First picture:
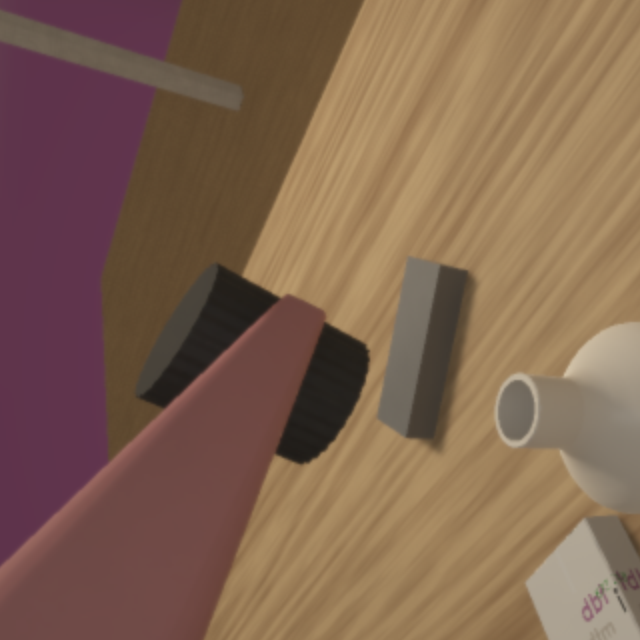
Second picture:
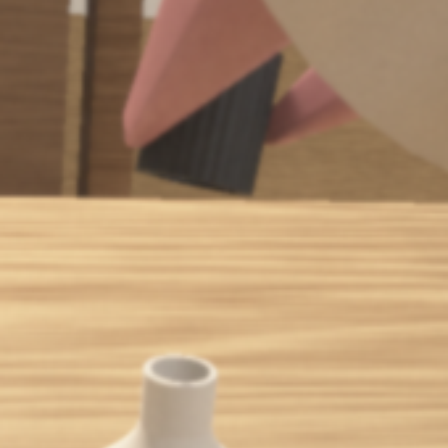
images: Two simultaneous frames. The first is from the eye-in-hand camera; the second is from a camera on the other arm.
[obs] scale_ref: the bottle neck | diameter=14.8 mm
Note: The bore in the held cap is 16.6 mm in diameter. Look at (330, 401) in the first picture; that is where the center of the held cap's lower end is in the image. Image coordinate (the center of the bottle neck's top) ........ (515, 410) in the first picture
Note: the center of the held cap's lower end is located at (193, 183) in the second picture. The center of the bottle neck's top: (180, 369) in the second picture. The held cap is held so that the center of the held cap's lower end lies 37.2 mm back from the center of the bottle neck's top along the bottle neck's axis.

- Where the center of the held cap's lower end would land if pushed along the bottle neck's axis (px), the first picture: (513, 411)
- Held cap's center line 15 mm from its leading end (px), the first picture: (243, 360)
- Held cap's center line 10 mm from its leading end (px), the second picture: (205, 128)
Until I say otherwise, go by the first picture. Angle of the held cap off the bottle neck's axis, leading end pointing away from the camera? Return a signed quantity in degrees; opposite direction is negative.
-2
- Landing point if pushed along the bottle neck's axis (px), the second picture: (176, 368)
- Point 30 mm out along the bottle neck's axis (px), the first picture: (373, 402)
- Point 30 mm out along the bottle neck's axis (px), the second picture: (194, 222)
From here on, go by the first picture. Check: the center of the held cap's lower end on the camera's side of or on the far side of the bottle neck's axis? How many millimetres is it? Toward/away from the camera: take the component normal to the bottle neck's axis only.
0.8 mm to the far side
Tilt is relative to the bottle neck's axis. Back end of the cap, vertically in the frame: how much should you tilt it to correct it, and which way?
22°, down
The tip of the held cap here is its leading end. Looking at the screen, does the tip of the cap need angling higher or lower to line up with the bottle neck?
Higher
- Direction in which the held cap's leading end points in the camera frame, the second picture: [-0.21, 0.96, 0.15]
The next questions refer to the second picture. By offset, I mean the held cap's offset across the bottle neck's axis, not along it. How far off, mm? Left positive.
0.8 mm
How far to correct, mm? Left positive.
-0.8 mm
